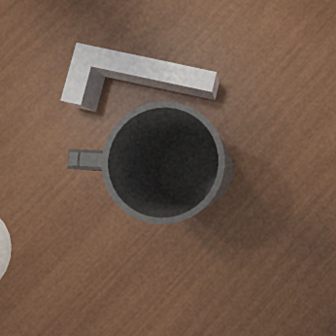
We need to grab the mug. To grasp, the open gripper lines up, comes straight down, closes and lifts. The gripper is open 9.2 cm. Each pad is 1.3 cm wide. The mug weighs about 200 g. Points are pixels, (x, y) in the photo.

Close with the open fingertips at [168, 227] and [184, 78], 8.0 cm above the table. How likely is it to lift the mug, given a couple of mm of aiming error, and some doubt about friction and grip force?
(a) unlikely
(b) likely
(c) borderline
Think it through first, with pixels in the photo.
Way in: clear.
The fingers overlap it by 1.7 cm from their tips.
Width at the pads: 6.7 cm
Once gripped, the pads press on it head-on.
Weight: about 200 g
Center of mass: [176, 166], 0.9 cm horizontally from the middle of where it's gripped
The pads can hold that.
Answer: b
